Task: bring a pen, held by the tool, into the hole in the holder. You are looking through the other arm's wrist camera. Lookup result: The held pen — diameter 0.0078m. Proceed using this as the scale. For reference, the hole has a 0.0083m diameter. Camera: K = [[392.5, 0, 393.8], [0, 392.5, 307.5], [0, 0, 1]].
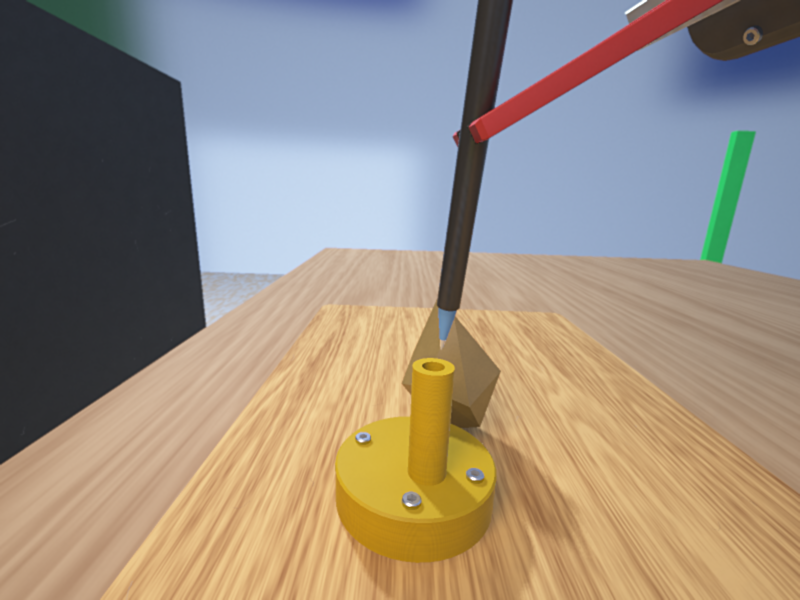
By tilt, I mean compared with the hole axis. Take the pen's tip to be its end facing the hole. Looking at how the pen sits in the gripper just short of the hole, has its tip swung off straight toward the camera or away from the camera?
Its tip has swung 15° away from the camera.
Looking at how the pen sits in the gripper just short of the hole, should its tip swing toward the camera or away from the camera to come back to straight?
Its tip should swing 15° toward the camera.
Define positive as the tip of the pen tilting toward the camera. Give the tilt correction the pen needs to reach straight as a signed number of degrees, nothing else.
15
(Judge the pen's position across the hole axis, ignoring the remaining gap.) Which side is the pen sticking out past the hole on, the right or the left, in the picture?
right
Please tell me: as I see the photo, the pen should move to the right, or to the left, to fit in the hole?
To the left
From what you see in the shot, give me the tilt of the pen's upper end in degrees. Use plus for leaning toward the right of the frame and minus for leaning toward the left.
4°
